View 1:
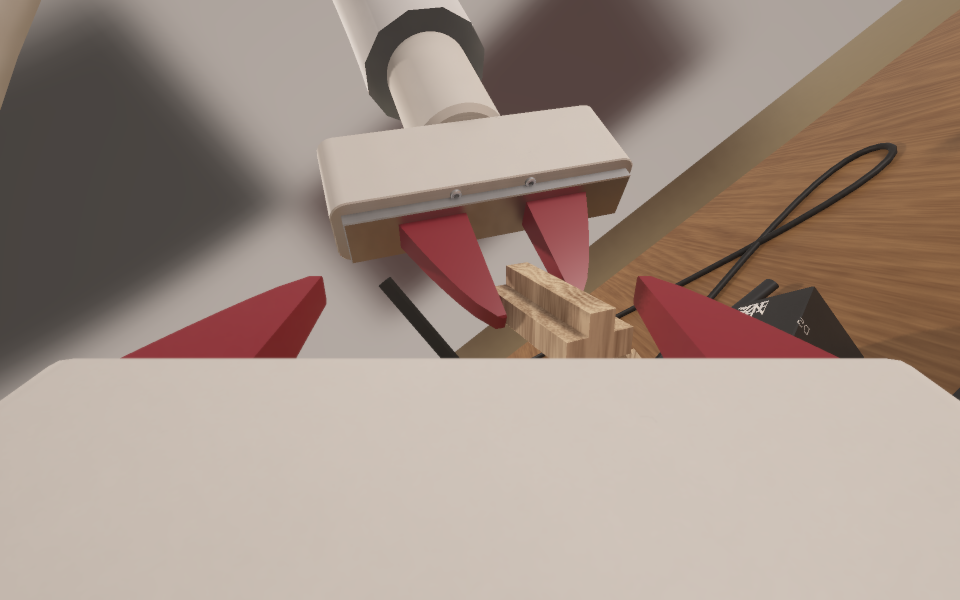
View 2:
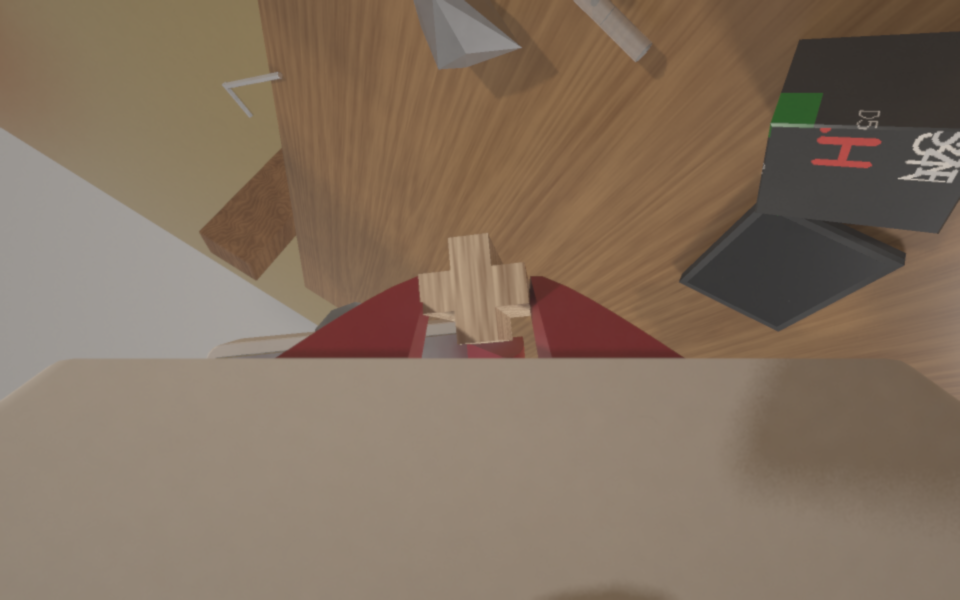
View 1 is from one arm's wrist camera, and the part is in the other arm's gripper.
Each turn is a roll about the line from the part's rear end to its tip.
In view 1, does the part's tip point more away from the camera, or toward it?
toward

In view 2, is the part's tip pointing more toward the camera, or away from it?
away

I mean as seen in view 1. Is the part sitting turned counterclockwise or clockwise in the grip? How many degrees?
5 degrees clockwise
